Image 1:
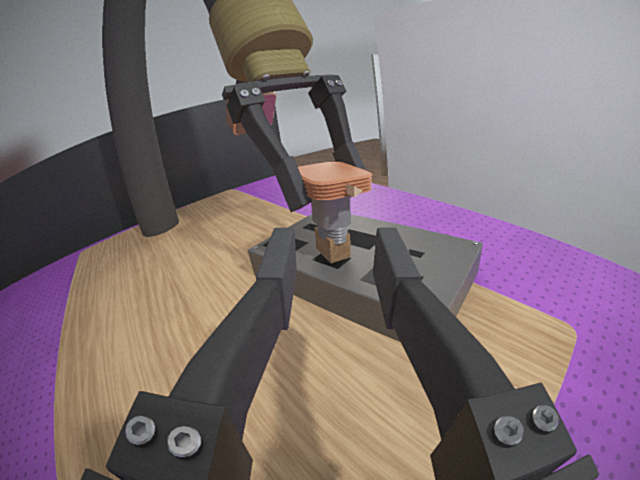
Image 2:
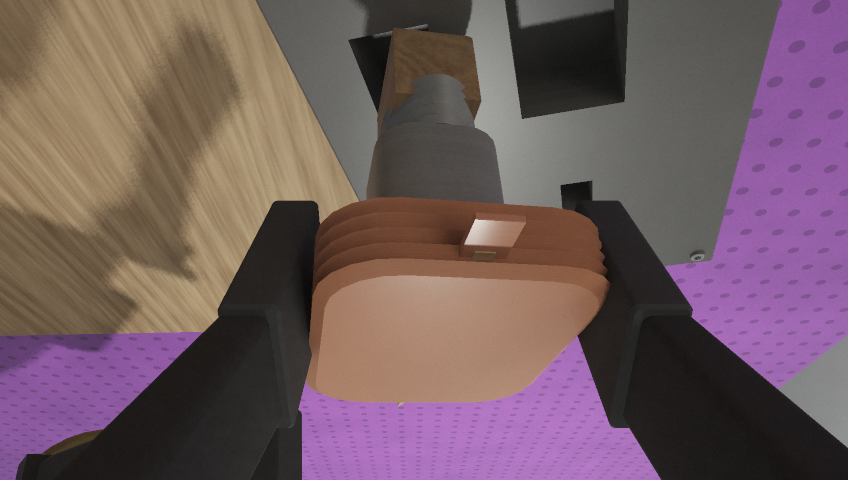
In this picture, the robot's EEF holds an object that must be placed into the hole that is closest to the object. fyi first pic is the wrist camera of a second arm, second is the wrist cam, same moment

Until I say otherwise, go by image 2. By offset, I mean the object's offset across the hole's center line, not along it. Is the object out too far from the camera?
No
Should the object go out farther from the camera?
Yes
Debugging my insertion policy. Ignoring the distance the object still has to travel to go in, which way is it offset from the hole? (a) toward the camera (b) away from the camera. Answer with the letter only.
a
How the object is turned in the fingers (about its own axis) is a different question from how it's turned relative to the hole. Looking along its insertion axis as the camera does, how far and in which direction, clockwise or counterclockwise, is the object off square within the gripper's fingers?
It's 11° clockwise off square in the fingers.
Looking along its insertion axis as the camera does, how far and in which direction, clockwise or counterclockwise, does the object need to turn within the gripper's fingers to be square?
It needs to turn 11° counterclockwise in the fingers.
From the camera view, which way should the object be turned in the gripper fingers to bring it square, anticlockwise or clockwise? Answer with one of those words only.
anticlockwise
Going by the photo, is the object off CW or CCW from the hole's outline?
It's off 24° CW.
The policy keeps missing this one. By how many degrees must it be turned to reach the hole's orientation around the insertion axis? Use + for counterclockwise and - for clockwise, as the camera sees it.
24°
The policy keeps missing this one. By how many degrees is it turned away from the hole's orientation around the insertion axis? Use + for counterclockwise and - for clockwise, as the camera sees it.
-24°
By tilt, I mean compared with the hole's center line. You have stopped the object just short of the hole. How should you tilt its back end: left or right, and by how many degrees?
Left, 3°
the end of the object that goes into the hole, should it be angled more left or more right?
right
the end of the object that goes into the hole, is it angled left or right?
left
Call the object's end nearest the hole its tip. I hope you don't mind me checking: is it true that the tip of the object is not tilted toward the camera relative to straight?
No
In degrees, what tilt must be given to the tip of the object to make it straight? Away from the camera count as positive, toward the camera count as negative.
+2°
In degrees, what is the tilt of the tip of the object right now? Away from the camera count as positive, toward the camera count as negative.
-2°
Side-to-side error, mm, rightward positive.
4.0 mm
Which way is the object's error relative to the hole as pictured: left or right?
Right
